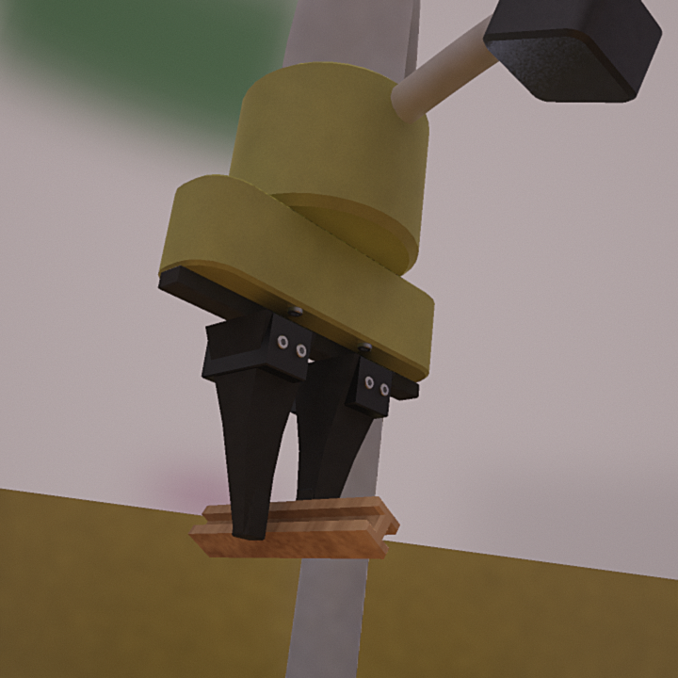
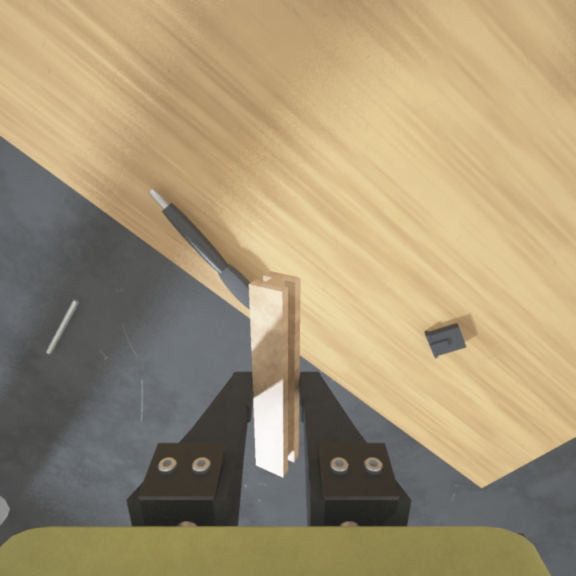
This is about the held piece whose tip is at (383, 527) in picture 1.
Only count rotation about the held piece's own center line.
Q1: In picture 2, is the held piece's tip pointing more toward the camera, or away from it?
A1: toward
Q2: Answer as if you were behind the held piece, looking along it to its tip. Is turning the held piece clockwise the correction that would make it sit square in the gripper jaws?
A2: yes
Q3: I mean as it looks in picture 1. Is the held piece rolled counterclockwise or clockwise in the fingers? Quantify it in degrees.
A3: clockwise, 29 deg
